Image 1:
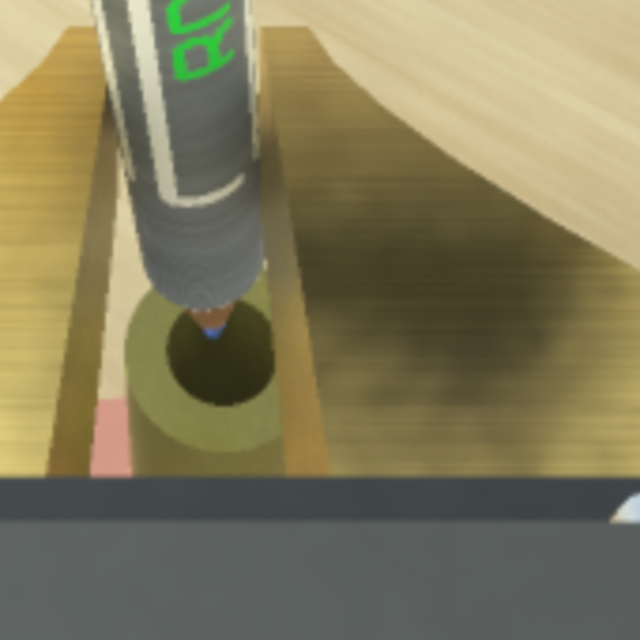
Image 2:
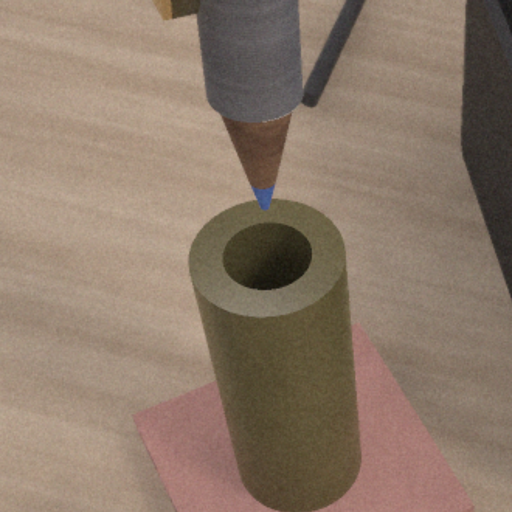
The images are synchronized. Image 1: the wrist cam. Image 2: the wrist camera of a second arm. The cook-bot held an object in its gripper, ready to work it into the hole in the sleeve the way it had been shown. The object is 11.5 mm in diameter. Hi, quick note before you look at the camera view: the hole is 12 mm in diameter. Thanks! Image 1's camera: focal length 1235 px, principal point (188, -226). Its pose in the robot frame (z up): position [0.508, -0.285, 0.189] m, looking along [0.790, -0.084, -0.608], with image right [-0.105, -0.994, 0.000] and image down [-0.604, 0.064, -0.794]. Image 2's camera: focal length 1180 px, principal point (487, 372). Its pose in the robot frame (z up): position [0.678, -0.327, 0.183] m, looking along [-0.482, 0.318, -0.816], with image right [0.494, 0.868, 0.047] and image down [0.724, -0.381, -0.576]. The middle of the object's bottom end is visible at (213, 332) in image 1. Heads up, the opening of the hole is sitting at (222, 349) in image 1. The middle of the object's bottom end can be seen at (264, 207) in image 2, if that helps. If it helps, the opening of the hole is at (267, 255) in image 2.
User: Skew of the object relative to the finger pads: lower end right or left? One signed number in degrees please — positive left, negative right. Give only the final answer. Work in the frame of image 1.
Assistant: -4
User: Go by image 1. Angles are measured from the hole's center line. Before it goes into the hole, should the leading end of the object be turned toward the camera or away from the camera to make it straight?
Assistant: toward
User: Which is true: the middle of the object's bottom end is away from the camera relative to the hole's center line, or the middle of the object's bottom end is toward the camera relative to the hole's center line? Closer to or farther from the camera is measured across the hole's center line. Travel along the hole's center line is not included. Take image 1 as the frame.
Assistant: Toward
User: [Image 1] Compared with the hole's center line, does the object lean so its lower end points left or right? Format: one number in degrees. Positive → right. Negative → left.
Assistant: 4
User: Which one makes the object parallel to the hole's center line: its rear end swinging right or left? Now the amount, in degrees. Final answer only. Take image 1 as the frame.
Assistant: Right, 4°
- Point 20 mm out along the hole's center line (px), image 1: (226, 243)
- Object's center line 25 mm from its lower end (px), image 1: (198, 209)
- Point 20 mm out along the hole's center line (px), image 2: (250, 147)
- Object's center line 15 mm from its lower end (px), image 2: (256, 113)
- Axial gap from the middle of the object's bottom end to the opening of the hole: 7.2 mm
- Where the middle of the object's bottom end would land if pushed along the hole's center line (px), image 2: (270, 243)
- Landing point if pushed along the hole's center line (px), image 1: (213, 367)
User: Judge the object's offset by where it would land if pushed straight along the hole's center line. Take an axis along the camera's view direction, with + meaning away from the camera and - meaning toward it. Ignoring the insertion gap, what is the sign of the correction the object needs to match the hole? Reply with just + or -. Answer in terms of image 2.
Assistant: -
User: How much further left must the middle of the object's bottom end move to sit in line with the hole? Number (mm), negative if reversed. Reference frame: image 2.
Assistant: 0.7
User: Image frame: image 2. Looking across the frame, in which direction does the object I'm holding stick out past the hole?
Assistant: To the right.
